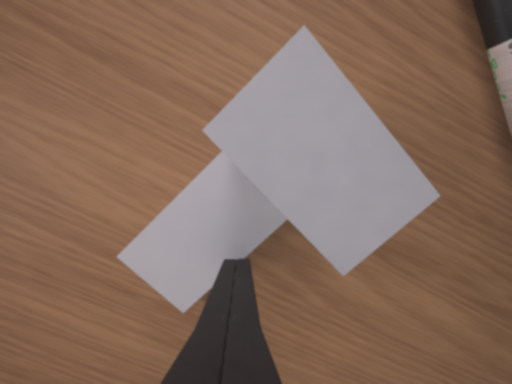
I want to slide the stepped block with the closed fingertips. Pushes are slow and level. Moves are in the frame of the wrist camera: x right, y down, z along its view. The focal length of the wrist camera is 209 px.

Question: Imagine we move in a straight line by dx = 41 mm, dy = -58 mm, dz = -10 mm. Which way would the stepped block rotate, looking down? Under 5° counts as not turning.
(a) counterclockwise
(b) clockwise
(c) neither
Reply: a

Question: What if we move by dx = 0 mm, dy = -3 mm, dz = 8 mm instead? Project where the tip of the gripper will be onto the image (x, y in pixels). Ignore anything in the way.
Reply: (238, 257)
